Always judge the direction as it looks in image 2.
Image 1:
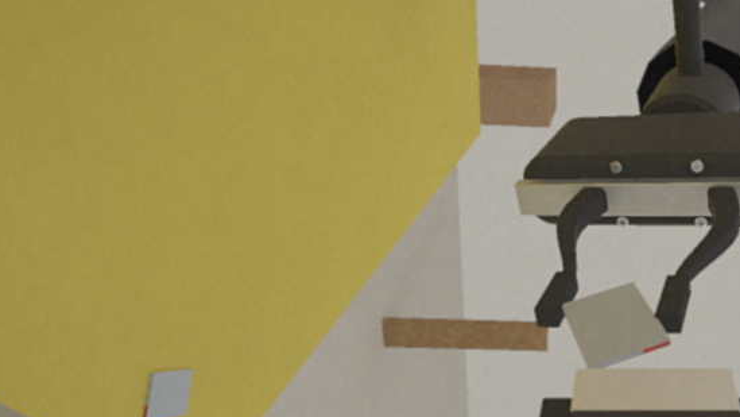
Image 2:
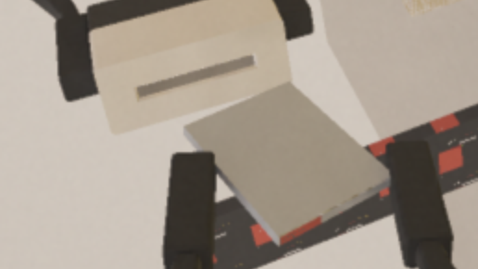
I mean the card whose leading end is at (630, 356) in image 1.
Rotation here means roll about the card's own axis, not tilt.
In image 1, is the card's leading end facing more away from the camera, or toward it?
Toward

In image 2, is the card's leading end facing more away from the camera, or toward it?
Away
